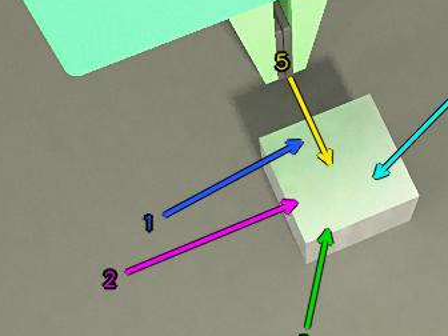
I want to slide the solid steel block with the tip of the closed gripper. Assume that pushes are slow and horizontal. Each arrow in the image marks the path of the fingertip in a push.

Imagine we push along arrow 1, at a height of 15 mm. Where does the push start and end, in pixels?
From (165, 214) to (299, 142)

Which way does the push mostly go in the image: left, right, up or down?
right

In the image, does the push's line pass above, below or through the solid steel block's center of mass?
Above it

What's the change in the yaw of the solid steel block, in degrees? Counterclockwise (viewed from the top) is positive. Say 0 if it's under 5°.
-29
